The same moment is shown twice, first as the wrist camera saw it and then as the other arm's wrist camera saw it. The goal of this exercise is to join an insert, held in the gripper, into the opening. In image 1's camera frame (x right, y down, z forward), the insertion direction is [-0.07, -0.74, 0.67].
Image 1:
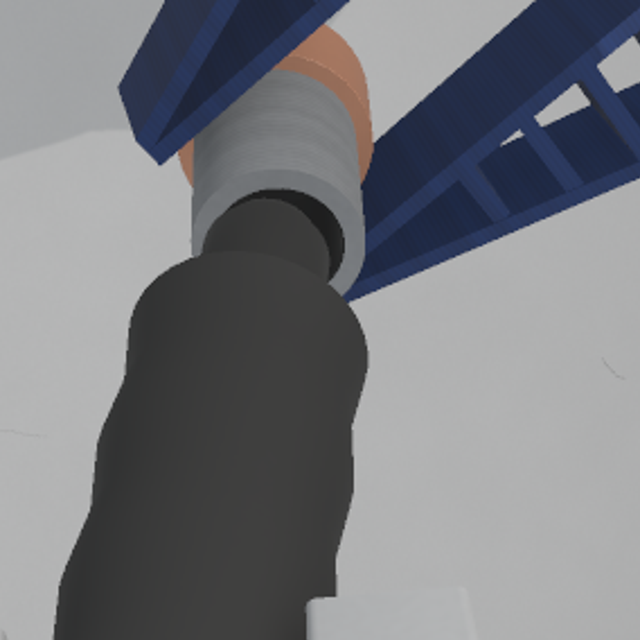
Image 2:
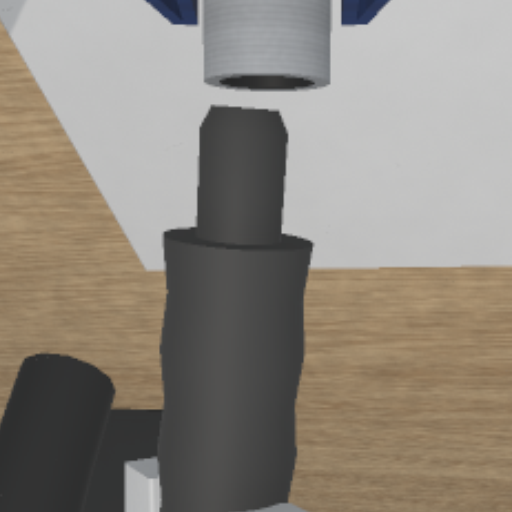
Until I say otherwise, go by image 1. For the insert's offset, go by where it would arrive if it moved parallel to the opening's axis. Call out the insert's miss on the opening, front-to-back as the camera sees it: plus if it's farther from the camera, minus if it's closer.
-2.6 mm
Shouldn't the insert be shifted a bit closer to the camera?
No
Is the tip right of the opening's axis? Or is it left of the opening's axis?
Left
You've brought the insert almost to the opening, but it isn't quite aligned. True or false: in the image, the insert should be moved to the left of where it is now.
False
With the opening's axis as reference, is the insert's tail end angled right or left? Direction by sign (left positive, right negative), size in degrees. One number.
7.1
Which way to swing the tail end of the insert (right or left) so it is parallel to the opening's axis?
Right
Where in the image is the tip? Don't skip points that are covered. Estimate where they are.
[269, 240]
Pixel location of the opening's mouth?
[278, 246]
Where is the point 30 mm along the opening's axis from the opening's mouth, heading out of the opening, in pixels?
[286, 483]
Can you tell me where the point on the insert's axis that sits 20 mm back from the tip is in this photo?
[240, 395]
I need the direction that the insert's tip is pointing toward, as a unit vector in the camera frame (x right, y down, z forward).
[0.06, -0.74, 0.67]
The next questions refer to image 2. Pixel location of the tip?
[245, 107]
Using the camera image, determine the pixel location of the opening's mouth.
[267, 82]
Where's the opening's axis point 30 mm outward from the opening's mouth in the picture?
[267, 338]
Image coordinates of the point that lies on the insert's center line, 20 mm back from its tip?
[236, 278]
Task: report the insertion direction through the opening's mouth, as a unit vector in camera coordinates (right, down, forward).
[0.01, -0.98, -0.22]
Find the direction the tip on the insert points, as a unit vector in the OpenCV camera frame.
[0.08, -0.94, -0.32]
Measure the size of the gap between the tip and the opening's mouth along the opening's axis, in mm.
2.9
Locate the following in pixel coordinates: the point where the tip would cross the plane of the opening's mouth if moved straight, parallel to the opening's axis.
[245, 81]
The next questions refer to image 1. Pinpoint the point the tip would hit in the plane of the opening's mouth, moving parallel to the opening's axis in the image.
[269, 220]
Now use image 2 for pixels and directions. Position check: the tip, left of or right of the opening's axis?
Left
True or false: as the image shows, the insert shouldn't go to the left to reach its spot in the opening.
True
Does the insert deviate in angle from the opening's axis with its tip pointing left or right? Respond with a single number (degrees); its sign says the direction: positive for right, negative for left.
3.6
